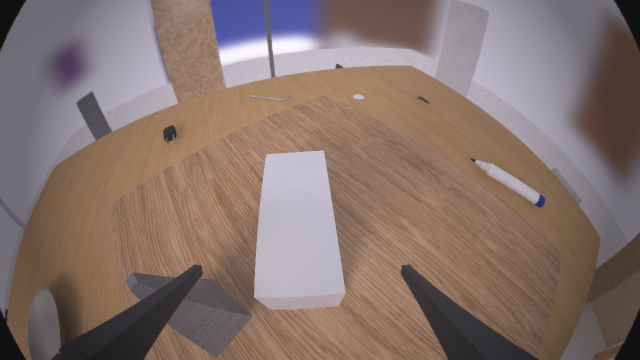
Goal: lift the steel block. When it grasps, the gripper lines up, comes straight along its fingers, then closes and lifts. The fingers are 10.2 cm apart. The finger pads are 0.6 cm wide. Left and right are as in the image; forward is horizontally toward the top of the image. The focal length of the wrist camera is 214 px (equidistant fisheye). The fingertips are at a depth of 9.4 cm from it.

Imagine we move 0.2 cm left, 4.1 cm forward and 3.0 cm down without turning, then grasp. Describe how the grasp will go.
It slips out of the fingers as they lift.
